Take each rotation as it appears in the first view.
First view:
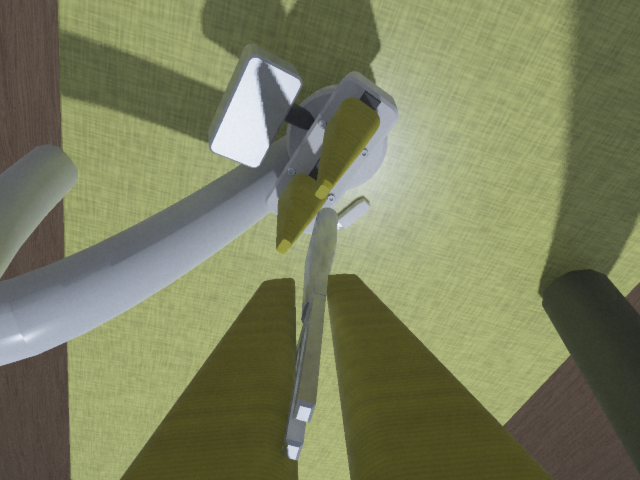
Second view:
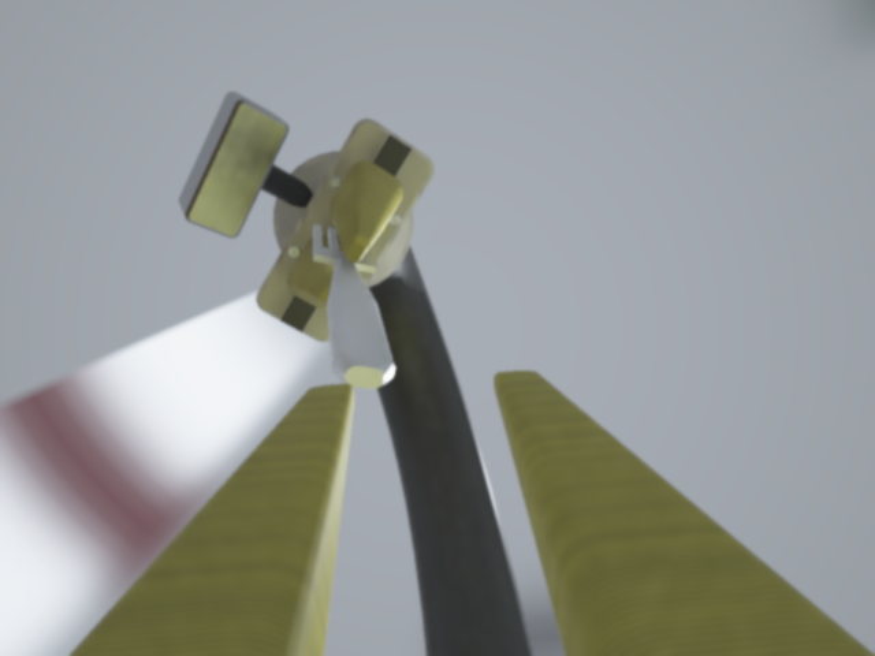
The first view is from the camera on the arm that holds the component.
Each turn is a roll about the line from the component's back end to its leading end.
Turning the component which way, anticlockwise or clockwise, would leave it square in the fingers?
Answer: Anticlockwise
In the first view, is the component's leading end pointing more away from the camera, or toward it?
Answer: Away
